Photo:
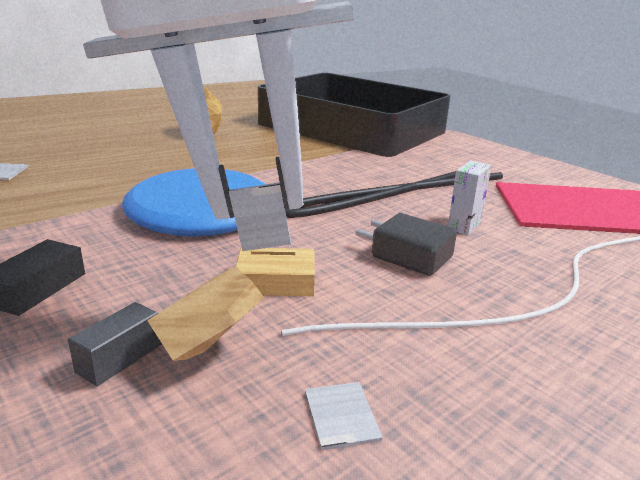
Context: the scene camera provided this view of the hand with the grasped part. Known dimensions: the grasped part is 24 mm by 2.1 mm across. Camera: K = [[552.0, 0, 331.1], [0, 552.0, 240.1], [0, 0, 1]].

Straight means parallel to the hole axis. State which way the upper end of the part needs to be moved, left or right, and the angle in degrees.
Right, 10 degrees

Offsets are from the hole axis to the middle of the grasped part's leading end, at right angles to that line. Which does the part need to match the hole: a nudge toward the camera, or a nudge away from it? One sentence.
It needs a nudge away from the camera.

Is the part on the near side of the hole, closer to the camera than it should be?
Yes

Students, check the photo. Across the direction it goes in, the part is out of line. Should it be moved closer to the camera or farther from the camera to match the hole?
Farther

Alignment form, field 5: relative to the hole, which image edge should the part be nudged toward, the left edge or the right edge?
Right edge

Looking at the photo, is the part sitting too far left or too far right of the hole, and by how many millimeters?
Too far left, 3.2 mm
